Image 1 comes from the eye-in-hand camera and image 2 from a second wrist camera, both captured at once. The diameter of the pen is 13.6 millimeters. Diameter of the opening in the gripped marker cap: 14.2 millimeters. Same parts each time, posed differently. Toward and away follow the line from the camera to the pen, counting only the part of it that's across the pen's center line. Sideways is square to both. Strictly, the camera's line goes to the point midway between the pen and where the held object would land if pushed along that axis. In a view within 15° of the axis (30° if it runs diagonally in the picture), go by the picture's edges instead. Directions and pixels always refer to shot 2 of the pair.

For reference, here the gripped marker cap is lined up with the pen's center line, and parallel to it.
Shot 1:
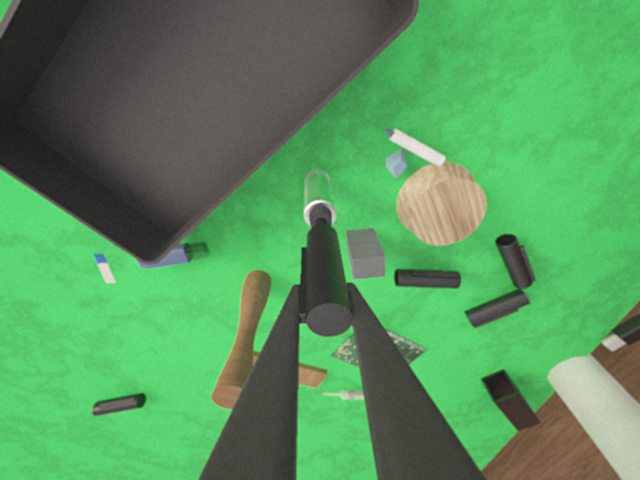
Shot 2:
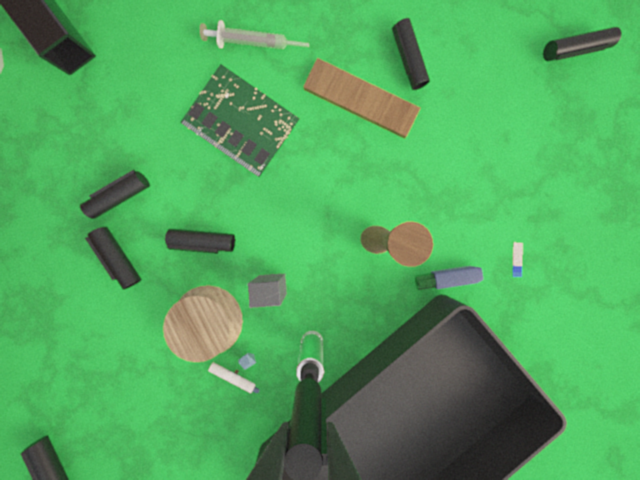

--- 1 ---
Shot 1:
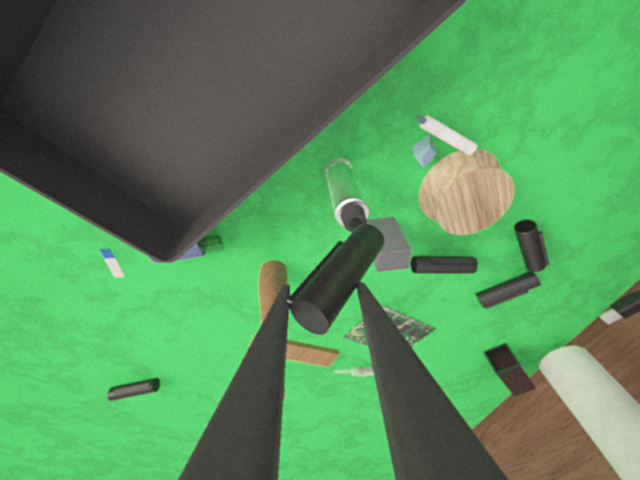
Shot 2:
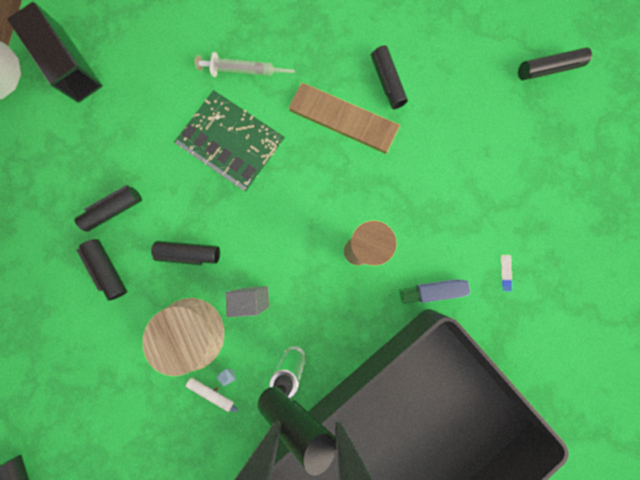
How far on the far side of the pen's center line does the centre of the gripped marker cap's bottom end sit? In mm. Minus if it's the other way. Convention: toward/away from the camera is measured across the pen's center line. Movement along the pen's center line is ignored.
+2.0
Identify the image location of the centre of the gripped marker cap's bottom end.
[270, 400]
